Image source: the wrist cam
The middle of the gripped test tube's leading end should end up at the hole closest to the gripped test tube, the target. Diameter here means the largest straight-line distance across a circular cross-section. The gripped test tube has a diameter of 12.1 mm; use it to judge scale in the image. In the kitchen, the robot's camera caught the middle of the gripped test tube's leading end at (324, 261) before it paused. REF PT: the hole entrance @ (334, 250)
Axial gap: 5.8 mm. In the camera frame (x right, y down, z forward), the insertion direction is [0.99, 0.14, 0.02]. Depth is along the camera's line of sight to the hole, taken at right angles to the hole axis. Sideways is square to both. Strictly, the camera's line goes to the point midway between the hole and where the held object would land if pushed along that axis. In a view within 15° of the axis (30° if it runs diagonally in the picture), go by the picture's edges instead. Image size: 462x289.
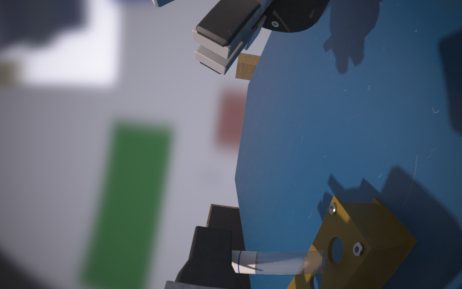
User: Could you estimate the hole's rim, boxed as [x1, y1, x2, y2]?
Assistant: [327, 236, 343, 265]

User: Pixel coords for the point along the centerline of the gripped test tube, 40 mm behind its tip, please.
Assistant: (247, 262)

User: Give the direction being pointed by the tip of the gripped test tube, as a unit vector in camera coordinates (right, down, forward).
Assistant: [0.97, -0.04, -0.23]

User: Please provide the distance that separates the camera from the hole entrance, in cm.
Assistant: 11.6 cm

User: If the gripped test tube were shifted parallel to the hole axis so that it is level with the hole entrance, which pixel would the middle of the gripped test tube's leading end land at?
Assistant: (333, 260)

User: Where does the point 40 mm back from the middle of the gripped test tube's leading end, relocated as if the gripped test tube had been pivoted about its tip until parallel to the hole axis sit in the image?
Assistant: (247, 260)

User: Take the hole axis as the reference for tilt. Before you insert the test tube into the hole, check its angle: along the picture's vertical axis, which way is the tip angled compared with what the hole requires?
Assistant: Up

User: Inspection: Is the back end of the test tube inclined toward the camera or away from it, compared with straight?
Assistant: The back end is inclined 18° away from the camera.

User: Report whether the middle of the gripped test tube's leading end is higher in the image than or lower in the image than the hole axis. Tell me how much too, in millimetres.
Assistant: Lower, 5 mm
